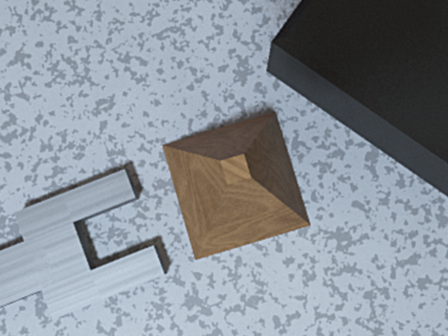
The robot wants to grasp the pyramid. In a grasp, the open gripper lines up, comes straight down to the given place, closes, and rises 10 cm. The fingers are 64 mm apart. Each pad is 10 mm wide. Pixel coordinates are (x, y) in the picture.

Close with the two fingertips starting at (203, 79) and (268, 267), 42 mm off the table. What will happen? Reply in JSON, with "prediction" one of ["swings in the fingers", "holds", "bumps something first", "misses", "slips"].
{"prediction": "holds"}
